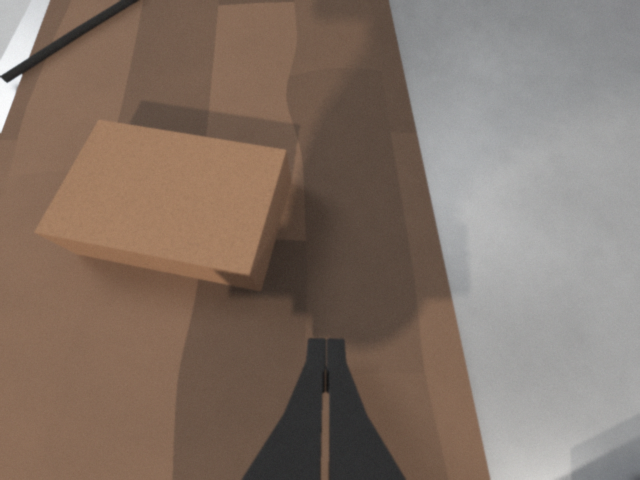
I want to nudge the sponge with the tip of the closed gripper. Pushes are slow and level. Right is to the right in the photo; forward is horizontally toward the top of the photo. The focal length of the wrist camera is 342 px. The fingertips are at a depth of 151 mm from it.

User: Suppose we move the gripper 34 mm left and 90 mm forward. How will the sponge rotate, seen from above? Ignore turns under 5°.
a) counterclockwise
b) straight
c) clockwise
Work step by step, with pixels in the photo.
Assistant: The push goes from (326, 349) to (263, 176).
In the photo, it goes mostly up.
The center of mass is at (178, 203).
The push's line passes right of the center of mass.
Pushing up, right of the center of mass, turns it counterclockwise.
Answer: a

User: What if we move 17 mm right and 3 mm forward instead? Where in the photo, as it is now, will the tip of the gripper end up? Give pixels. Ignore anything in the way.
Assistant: (365, 340)
